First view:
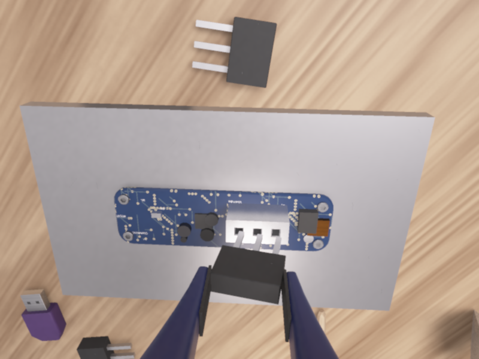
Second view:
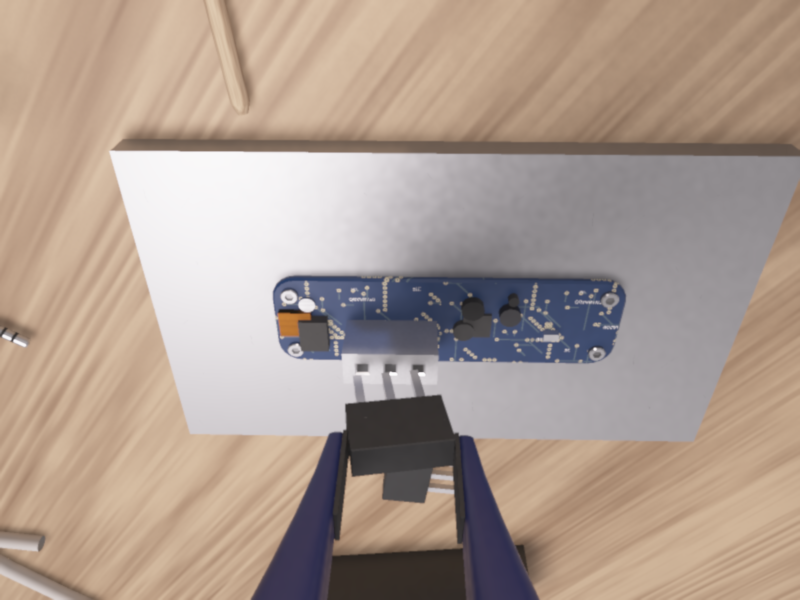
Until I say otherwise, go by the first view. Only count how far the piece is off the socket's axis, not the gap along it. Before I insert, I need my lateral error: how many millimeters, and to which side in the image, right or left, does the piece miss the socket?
1.2 mm, right

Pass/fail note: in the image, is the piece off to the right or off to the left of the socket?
Off to the right

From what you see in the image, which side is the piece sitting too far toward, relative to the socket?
The right

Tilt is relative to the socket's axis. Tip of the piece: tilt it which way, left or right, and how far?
10° to the left

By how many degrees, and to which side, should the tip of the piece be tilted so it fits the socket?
10° to the left

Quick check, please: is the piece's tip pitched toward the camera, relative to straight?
Yes

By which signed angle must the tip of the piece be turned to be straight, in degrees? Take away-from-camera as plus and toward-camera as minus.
+3°
